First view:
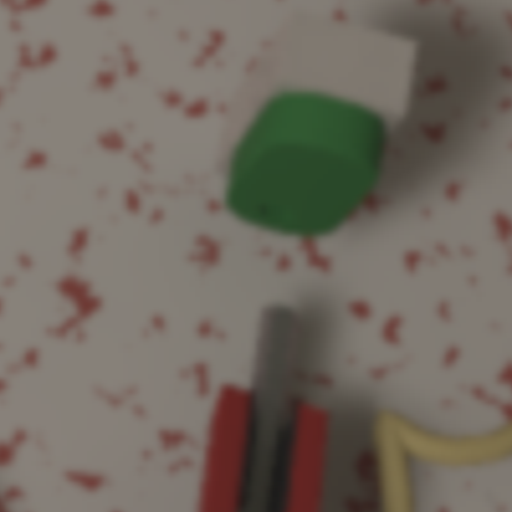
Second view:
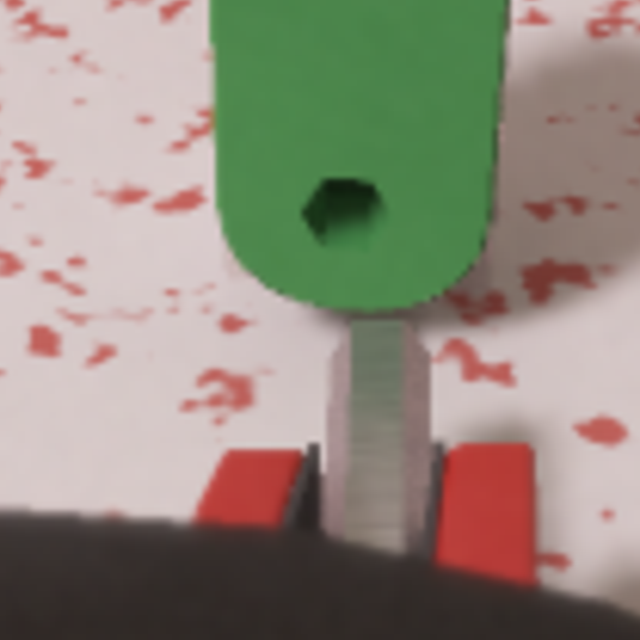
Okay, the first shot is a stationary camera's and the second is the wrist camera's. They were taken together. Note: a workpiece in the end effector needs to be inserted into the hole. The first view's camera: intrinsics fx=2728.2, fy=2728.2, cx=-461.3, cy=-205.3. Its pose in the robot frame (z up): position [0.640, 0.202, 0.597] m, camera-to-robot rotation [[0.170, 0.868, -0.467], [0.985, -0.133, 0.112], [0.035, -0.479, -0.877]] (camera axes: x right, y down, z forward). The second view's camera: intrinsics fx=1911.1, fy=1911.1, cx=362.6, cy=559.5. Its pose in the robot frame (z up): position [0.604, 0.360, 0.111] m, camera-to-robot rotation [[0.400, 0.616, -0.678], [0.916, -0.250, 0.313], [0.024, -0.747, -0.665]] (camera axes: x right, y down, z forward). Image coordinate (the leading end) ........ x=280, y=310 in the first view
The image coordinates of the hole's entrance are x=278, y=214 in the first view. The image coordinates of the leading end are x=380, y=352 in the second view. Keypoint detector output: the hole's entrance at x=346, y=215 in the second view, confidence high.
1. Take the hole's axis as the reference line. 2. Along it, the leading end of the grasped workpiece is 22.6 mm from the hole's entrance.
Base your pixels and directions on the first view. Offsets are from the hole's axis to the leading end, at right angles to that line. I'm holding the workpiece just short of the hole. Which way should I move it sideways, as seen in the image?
Left.

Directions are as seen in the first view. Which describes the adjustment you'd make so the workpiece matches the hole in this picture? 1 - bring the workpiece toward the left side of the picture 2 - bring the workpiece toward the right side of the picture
1

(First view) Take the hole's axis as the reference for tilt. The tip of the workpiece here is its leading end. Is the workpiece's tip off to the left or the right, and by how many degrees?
The left, 2°
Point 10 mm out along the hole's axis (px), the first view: x=270, y=254
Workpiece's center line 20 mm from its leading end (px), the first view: x=269, y=395
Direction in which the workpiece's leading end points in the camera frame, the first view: [0.26, -0.84, 0.48]
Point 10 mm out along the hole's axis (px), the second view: x=339, y=274
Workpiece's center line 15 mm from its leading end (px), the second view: x=378, y=463
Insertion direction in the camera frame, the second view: [0.05, -0.66, 0.75]
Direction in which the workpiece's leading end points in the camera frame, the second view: [0.02, -0.66, 0.75]
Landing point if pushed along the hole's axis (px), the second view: x=391, y=211
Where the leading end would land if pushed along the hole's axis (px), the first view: x=297, y=218
